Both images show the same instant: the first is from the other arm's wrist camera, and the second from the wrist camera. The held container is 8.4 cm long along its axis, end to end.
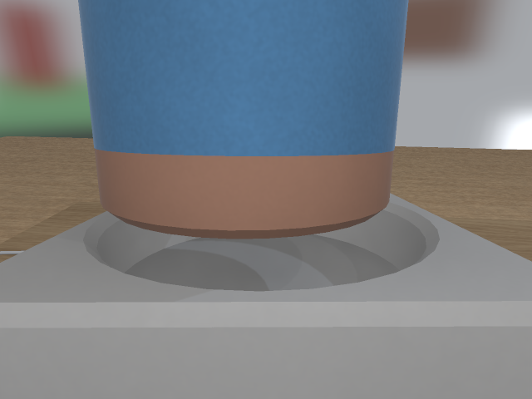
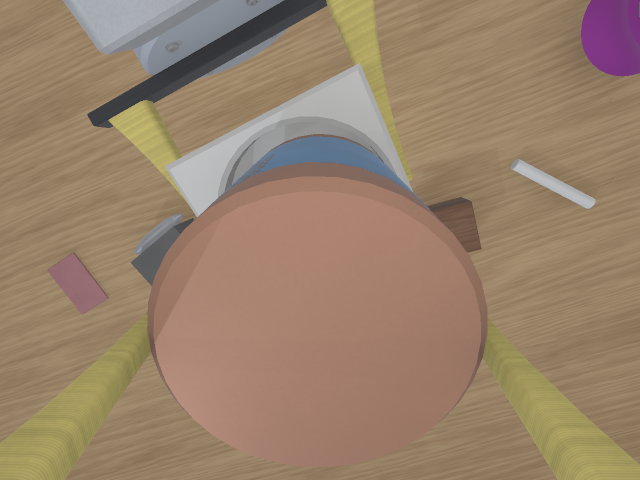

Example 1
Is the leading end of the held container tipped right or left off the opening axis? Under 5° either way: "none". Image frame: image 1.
none
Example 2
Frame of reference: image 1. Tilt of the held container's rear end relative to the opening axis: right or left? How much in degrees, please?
Right, 1°
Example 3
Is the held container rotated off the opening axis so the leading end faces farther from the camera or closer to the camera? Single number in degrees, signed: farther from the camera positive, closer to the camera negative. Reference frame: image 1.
0
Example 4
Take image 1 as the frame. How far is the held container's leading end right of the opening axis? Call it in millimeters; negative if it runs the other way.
-3.4
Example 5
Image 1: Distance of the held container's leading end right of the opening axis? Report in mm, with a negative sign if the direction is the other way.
-3.4
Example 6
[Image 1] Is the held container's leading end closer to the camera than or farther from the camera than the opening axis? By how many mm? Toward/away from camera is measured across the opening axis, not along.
Farther, 2.4 mm
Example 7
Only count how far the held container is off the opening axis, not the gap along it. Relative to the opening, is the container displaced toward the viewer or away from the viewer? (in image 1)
Away from the viewer
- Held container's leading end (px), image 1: [248, 197]
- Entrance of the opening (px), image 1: [263, 213]
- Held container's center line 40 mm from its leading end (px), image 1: [248, 20]
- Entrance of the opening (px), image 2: [310, 213]
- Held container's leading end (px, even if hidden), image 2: [320, 217]
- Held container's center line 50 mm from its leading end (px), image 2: [319, 271]
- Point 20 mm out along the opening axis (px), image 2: [308, 229]
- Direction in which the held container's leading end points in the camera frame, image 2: [0.00, -0.35, 0.94]
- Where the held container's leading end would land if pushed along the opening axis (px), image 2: [320, 214]
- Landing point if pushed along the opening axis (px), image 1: [249, 211]
